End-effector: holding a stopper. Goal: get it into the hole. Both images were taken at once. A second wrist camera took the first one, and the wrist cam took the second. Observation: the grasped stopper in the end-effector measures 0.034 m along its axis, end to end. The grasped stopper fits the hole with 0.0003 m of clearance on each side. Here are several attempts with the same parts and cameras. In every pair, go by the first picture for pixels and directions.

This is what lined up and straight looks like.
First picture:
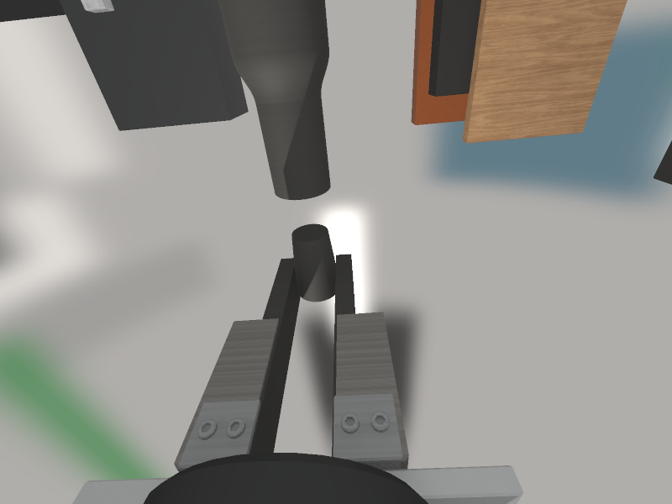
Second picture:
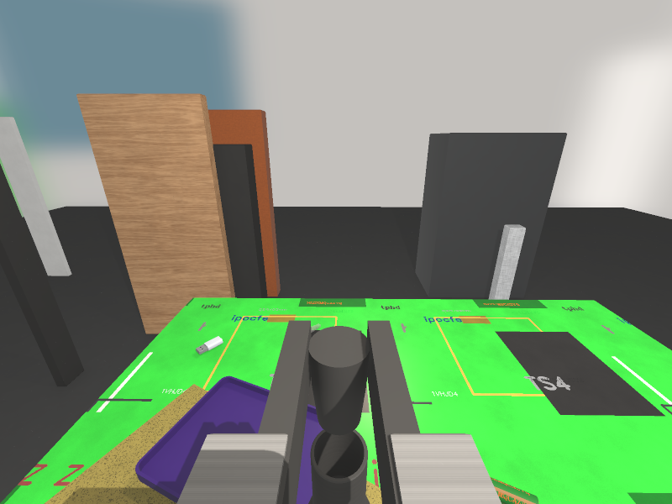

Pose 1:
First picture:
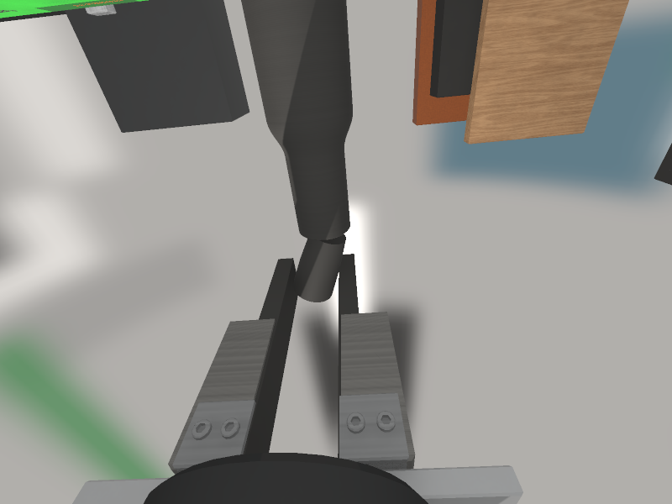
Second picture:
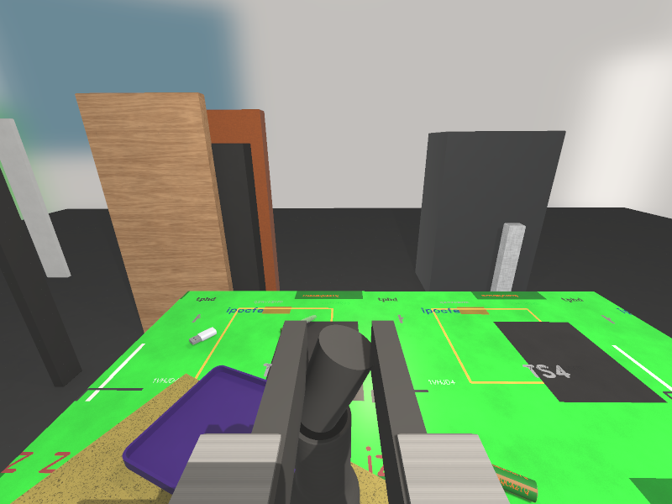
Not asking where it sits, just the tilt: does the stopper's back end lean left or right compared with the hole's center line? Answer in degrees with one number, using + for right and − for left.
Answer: -21
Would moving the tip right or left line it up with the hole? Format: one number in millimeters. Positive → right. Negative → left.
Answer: -1.4
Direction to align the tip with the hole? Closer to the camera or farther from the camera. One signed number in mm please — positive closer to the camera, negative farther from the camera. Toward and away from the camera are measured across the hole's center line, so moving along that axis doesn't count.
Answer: -1.2
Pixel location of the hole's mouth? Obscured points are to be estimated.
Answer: (324, 227)
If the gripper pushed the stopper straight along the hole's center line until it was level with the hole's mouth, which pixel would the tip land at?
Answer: (327, 228)

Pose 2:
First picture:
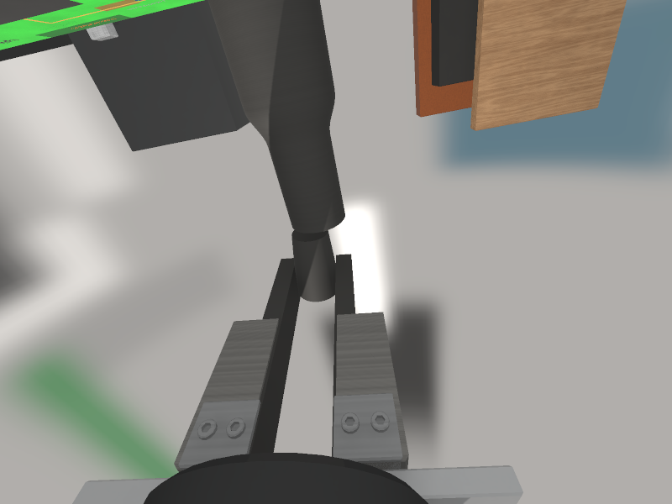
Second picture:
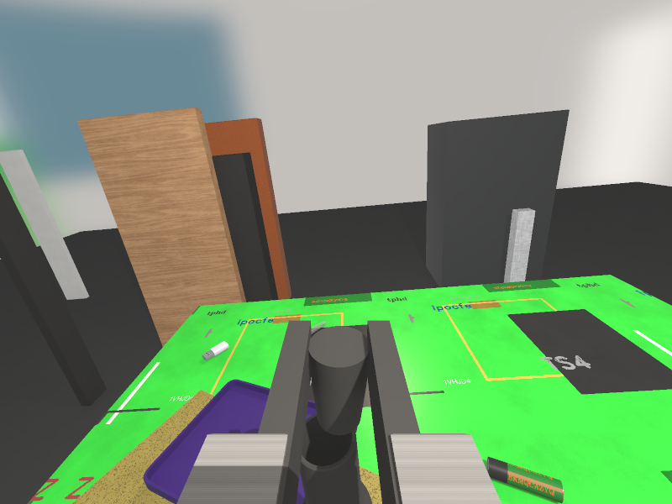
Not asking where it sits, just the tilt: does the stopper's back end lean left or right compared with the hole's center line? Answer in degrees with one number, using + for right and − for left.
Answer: -5
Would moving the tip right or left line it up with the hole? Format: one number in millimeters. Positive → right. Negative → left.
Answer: 5.3
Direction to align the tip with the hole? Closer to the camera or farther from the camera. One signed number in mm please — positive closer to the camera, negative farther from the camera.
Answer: 4.9
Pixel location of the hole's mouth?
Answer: (318, 220)
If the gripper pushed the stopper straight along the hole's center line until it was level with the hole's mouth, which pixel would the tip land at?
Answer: (306, 218)

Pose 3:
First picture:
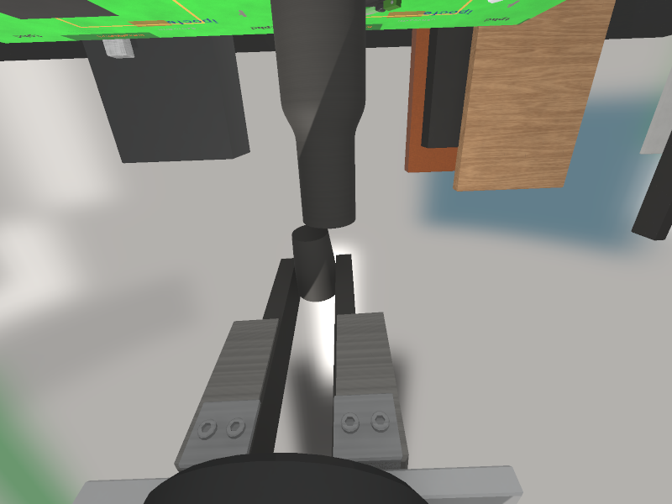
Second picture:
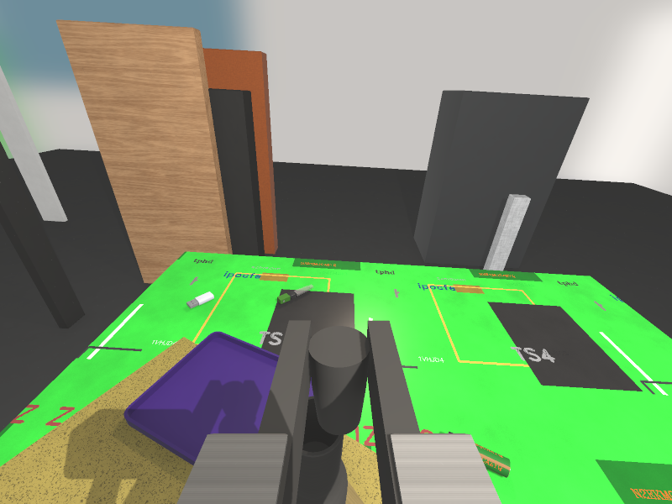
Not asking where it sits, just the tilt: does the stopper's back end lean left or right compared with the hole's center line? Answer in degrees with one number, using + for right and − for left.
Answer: 4
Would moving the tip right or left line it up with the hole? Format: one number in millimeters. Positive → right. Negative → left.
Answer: 9.5
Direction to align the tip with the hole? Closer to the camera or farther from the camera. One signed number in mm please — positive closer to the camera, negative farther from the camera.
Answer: 1.3
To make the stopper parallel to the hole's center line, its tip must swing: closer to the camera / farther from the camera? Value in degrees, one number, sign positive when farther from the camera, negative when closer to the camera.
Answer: 8
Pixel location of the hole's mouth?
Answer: (329, 220)
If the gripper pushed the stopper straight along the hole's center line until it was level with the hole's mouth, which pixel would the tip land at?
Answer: (308, 220)

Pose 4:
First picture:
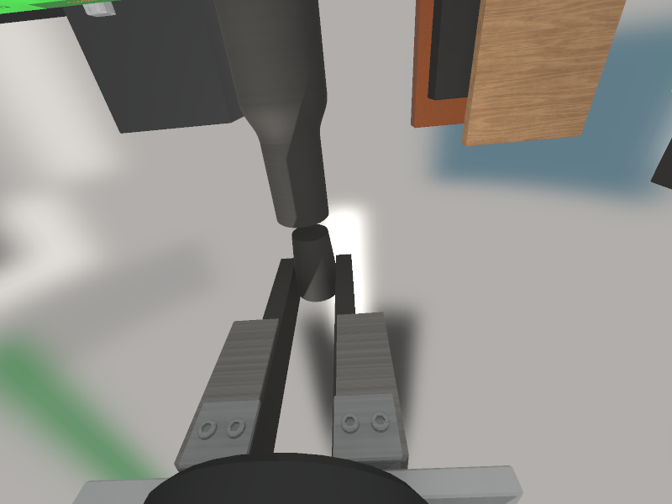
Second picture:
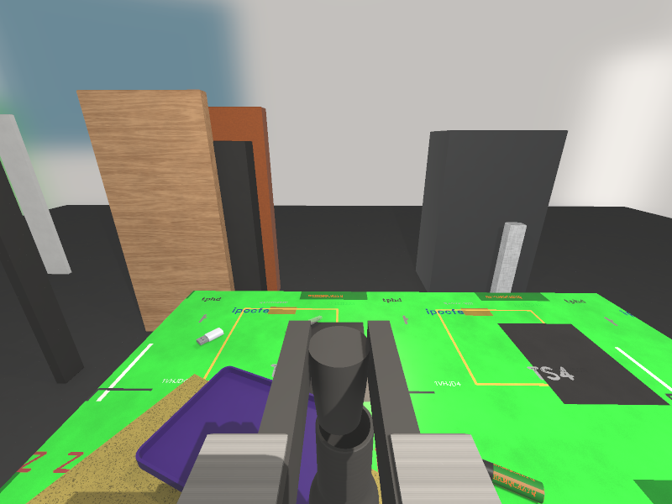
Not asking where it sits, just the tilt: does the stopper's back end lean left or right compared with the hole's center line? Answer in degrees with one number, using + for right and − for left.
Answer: 0
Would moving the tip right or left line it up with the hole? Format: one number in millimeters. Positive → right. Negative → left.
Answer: -1.9
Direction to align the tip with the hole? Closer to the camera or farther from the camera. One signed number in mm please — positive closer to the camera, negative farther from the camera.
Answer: -2.5
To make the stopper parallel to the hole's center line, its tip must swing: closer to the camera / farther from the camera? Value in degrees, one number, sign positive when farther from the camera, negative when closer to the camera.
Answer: 0
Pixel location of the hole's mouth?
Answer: (303, 216)
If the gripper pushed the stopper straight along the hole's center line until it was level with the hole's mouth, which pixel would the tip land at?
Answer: (307, 217)
